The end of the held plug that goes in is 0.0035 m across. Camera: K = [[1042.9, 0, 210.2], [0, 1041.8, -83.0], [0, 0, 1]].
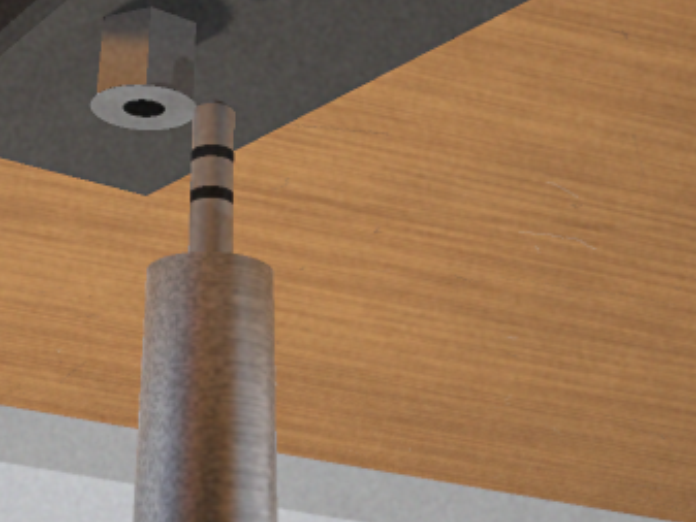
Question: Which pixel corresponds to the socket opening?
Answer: [144, 107]

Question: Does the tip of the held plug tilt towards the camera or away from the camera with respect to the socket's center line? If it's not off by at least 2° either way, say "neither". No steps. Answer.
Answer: neither

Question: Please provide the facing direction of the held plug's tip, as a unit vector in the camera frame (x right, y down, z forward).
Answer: [0.02, -0.81, 0.59]

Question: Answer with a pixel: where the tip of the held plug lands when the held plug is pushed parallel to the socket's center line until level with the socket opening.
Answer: [213, 90]

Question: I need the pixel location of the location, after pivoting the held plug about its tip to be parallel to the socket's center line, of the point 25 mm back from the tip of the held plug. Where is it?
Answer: [205, 430]

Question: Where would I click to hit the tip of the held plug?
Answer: [213, 106]

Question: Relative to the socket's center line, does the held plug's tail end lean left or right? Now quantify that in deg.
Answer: 0°

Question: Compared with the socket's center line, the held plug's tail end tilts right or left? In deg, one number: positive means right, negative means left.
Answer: 0

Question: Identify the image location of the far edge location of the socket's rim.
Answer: [144, 116]

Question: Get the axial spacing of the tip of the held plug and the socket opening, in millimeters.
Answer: 2 mm

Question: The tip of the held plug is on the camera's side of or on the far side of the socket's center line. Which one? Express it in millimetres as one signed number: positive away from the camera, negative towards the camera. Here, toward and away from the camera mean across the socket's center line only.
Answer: -4

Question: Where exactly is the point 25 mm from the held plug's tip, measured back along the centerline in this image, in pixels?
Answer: [207, 428]
